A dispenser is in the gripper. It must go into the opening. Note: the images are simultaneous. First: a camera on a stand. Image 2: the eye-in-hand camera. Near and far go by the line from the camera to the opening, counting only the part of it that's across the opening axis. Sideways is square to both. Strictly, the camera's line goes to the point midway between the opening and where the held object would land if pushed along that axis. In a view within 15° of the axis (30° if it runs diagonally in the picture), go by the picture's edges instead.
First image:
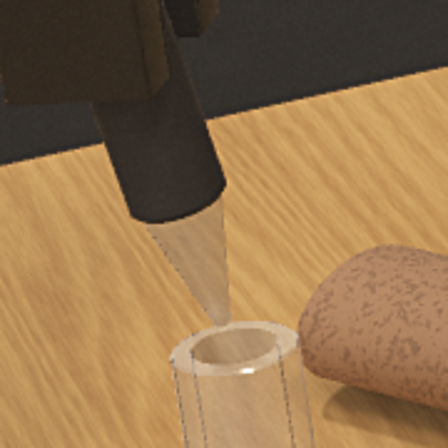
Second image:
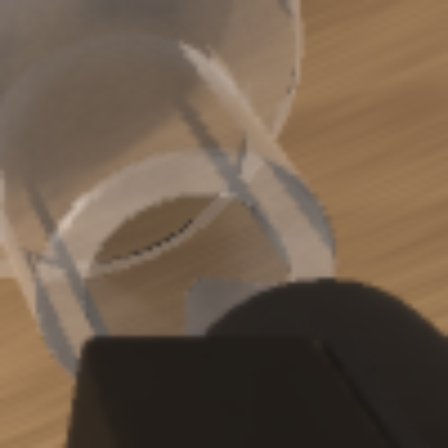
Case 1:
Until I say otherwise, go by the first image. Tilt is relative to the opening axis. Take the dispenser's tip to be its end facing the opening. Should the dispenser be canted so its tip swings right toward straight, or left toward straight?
Left
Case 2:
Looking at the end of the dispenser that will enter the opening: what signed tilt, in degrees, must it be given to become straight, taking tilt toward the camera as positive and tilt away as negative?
-2°
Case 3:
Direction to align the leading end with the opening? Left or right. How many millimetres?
1 mm right
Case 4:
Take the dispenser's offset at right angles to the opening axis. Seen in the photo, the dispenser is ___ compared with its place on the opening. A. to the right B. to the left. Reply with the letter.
B
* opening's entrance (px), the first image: (234, 346)
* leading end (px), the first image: (223, 323)
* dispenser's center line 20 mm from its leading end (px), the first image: (176, 193)
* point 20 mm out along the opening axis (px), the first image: (213, 212)
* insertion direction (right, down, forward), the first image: [0.11, 0.93, 0.35]
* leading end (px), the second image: (207, 295)
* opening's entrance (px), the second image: (186, 285)
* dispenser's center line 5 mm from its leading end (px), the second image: (230, 321)
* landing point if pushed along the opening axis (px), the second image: (191, 269)
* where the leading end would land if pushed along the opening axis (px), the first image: (227, 346)
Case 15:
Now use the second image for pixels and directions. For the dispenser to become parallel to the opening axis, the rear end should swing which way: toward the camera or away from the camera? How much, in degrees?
9° away
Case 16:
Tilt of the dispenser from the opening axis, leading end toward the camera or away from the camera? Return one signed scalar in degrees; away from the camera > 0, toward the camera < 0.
+9
